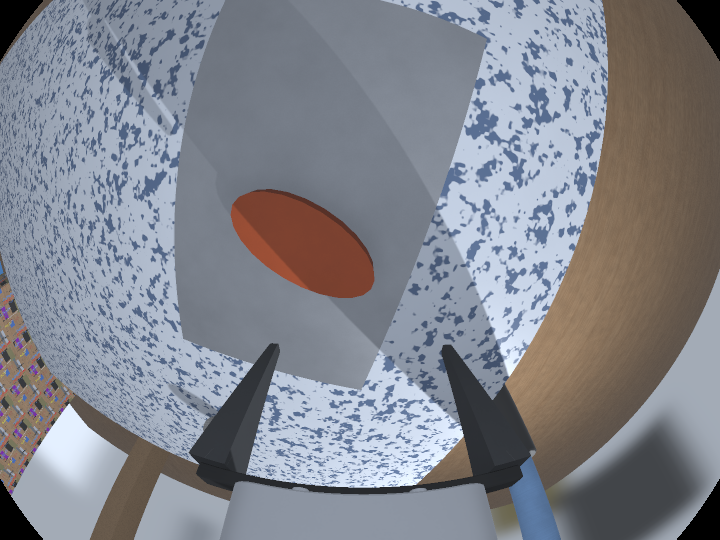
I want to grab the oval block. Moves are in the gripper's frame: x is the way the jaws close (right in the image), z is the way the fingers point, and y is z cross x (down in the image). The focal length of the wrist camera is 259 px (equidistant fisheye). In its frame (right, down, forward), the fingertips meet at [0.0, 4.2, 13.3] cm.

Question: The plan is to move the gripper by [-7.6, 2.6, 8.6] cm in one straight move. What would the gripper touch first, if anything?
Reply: The table
